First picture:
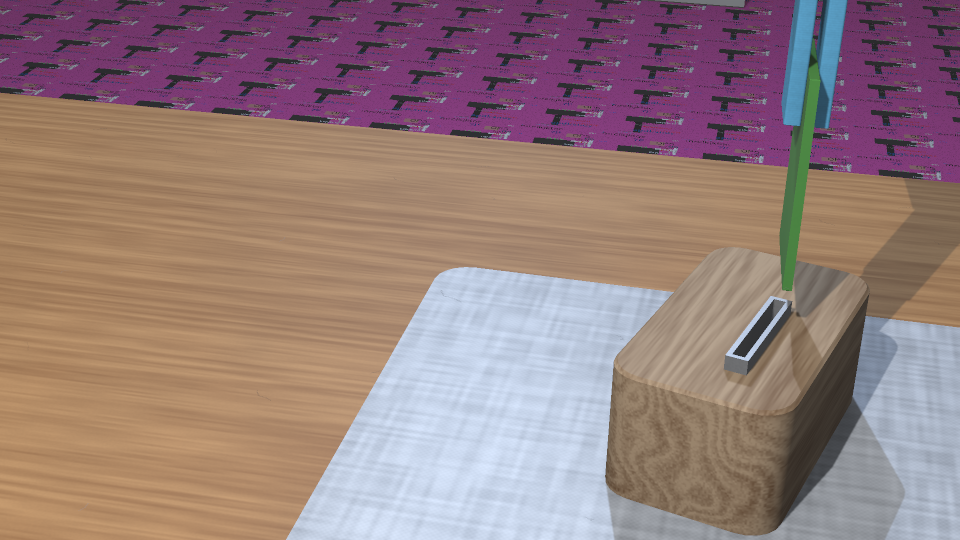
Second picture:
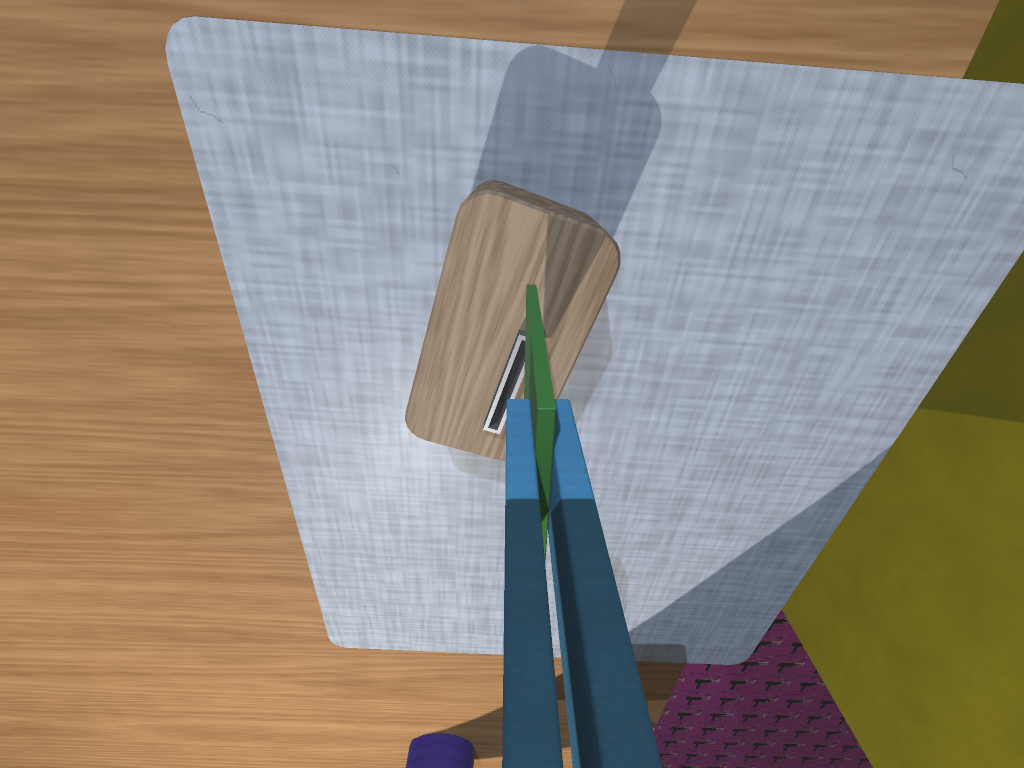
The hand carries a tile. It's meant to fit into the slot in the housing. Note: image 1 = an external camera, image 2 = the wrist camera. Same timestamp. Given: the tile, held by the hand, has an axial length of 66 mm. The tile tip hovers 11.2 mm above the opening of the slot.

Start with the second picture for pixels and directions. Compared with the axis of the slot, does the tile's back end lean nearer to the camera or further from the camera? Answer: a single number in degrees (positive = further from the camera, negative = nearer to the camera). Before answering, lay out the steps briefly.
If it were straight, the tile would be seen about 25° from end-on
It's seen about 25° from end-on
Its back end leans 25 - 25 = 0°
So: 0

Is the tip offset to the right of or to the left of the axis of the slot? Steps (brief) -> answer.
Tip at [529, 344], slot at [508, 388]
Gap along the axis ≈ 11.2 mm
Pushed straight in, it lands at [528, 330]
Its miss has a component of 20.9 px to the right
Scale that way ≈ 2.81 px/mm
Offset = 20.9 / 2.81 = 7.4 mm
So: right

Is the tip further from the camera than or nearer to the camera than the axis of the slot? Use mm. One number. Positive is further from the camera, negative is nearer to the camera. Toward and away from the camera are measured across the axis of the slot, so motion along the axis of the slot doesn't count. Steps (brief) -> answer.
The second picture: tip at [529, 344], slot at [508, 388]
The first picture: tip at [785, 262], slot at [759, 327]
Let g be the gap along the axis, d the offset away from the second picture's camera, and s the offset to the right in the second picture
s ≈ 7.4 mm
In the second picture it looks -14.1 mm out along the axis: 0.51 g + 0.86 d - 0.04 s = -14.1
In the first picture it looks 20.8 mm out along the axis: 0.88 g - 0.47 d + 0.05 s = 20.8
Solving: g = 11.1 mm, d = -22.6 mm
So: -22.6

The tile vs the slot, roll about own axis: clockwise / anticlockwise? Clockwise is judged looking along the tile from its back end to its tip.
anticlockwise
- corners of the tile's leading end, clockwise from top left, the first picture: [779, 236], [788, 237], [791, 291], [782, 290]
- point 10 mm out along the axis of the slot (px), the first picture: [763, 297]
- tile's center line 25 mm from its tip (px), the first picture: [795, 189]
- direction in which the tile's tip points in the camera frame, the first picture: [-0.02, 0.89, 0.45]
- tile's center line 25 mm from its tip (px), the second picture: [532, 383]
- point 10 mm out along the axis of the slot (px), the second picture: [508, 402]
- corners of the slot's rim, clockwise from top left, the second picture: [521, 339], [532, 343], [497, 430], [487, 427]
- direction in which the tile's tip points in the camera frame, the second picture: [0.01, -0.50, 0.86]
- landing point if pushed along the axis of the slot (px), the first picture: [781, 294]

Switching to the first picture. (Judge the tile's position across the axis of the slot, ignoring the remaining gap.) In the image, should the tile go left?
Yes

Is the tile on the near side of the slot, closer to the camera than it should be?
No

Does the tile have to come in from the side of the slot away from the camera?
Yes
